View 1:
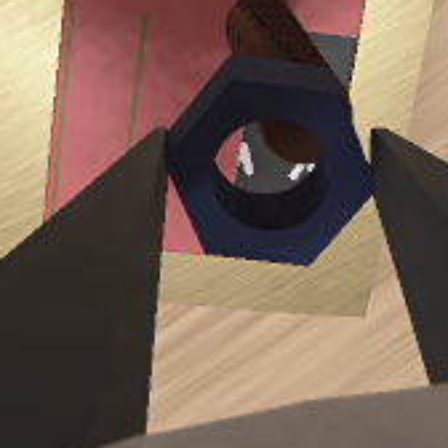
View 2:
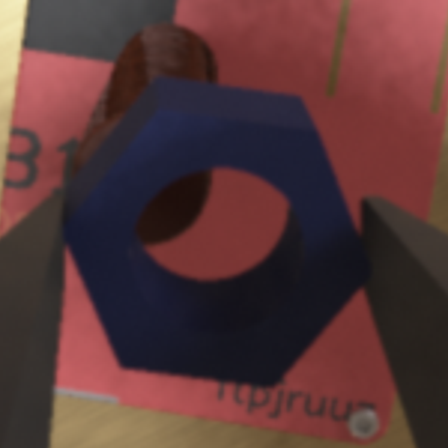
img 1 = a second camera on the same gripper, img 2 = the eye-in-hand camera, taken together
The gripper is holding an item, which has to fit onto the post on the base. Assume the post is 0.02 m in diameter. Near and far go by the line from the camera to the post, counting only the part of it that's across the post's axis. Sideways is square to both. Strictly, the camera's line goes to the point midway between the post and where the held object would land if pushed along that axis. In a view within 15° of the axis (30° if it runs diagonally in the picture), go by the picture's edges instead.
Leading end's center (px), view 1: (266,143)
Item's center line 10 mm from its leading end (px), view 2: (213,231)

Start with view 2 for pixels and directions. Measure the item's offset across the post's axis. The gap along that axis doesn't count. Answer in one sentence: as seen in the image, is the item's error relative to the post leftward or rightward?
Its error is rightward.
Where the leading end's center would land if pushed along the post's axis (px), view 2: (210,181)

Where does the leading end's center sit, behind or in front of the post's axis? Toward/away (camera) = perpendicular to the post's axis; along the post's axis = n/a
In front

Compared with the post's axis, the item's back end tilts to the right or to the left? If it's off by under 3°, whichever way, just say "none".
Right

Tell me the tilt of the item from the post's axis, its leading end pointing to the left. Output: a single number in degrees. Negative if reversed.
4
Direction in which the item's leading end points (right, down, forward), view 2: [0.00, -0.20, 0.98]
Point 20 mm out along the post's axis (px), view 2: (130,225)
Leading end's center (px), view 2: (209,204)
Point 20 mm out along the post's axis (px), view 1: (325,159)
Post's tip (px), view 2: (140,180)
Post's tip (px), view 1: (306,121)
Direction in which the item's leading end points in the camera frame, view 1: [0.00, -0.20, 0.98]
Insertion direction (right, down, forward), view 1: [-0.07, -0.23, 0.97]
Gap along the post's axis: 11.0 mm
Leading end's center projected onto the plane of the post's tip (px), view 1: (259,123)

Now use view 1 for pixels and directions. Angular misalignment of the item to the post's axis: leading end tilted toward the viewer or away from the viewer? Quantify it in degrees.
3° away
